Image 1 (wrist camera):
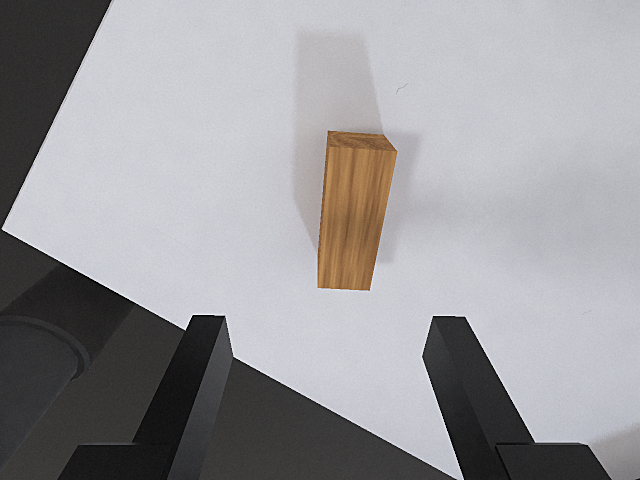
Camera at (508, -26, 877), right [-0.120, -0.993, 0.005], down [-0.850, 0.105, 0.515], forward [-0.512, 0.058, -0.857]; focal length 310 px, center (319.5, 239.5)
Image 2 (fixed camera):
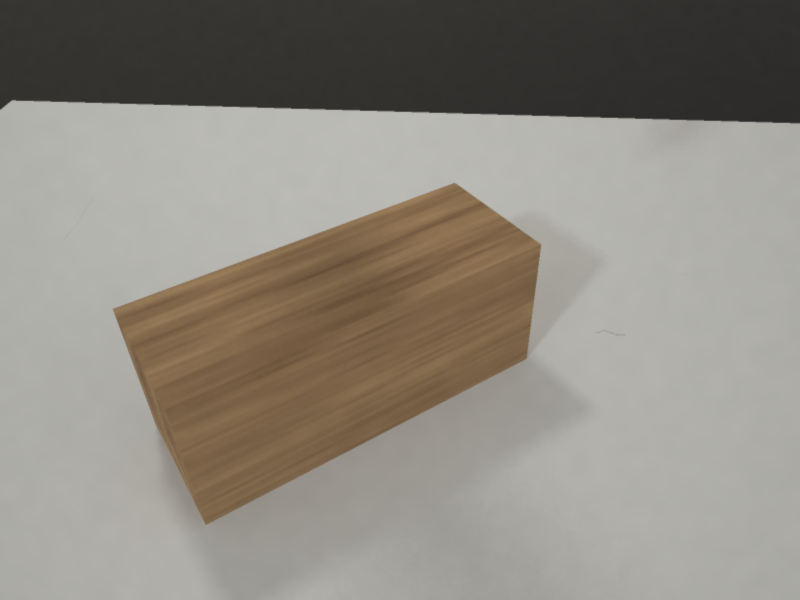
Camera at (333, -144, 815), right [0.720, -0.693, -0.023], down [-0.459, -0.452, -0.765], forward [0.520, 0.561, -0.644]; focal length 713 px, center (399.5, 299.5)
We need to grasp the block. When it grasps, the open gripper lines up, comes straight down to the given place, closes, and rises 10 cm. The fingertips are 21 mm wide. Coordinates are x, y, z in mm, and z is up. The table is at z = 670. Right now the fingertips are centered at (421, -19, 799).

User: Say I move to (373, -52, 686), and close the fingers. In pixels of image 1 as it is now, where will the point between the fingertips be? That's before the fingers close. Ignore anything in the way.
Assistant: (375, 258)

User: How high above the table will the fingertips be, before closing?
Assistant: 16 mm

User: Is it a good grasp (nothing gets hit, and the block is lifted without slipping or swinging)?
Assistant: No.

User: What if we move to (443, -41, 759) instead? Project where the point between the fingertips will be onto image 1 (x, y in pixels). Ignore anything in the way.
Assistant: (372, 223)

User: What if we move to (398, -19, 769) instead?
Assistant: (331, 320)

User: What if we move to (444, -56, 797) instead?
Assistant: (435, 270)

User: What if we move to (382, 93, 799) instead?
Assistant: (88, 419)
